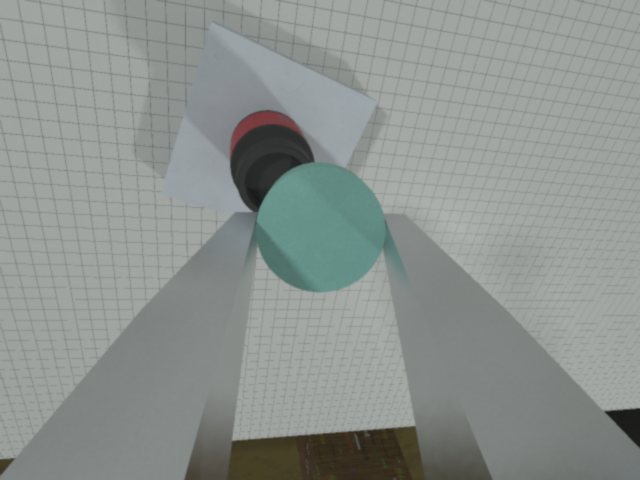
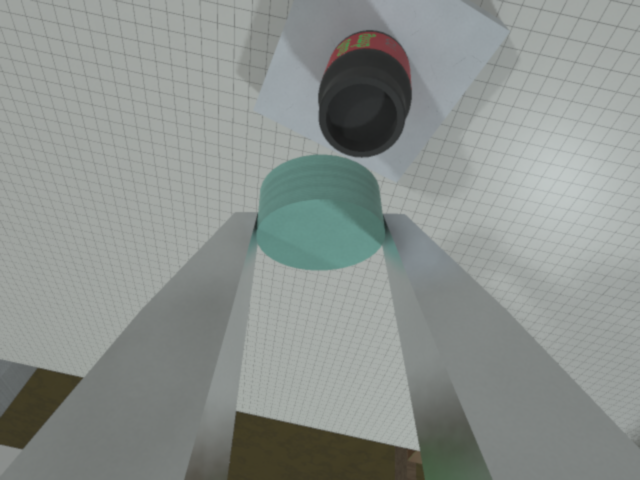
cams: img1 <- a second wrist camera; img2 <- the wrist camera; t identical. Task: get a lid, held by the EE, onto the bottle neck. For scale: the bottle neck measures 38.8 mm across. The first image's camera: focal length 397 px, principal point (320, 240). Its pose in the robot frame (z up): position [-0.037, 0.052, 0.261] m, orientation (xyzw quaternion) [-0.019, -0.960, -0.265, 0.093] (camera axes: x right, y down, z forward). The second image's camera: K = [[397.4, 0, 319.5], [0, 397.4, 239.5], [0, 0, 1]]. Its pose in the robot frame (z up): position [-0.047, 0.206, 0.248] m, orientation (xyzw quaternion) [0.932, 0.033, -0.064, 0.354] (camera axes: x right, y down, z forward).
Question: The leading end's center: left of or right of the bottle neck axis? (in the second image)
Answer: left
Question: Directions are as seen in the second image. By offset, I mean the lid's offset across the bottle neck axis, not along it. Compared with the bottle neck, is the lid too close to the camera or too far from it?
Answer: Too far
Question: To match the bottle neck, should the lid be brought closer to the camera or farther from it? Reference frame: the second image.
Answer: Closer
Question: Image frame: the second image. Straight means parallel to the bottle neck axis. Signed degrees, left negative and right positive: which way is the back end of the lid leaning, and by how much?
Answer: +11°
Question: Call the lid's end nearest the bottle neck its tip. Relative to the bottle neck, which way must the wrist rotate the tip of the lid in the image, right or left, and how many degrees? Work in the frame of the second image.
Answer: Right, 11 degrees
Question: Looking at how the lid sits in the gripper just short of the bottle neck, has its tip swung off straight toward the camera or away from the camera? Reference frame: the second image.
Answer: Its tip has swung 14° toward the camera.
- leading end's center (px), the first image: (319, 220)
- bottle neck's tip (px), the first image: (277, 184)
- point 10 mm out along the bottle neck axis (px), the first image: (279, 192)
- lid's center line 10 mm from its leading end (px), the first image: (320, 226)
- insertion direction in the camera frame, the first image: [-0.19, -0.50, 0.84]
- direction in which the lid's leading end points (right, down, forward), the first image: [-0.03, -0.27, 0.96]
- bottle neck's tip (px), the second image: (361, 119)
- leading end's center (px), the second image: (319, 197)
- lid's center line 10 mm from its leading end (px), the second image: (320, 219)
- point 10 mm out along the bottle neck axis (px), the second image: (359, 130)
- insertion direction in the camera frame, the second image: [0.14, -0.66, 0.74]
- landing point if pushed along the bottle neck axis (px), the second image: (336, 131)
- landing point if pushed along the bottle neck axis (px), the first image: (299, 170)
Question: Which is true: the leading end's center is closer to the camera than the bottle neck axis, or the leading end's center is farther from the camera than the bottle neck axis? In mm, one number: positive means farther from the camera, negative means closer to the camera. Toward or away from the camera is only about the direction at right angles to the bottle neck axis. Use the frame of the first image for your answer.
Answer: -3
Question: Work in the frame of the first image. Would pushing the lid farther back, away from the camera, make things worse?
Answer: No
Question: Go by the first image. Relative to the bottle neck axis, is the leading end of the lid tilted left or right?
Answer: right
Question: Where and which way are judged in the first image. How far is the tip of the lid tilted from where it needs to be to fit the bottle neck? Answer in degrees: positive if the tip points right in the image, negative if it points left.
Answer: +5°
